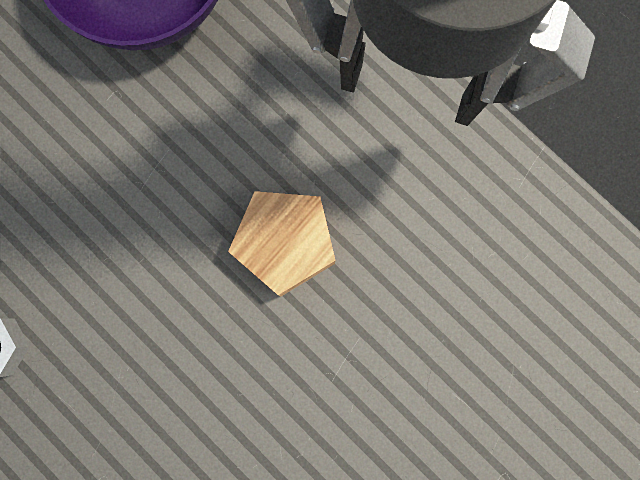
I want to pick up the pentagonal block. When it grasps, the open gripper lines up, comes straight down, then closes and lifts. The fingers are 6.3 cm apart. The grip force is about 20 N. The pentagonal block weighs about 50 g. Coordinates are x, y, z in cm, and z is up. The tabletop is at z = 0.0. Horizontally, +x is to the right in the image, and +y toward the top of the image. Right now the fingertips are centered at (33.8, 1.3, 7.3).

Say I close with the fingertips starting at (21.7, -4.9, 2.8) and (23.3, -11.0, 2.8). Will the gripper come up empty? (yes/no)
yes
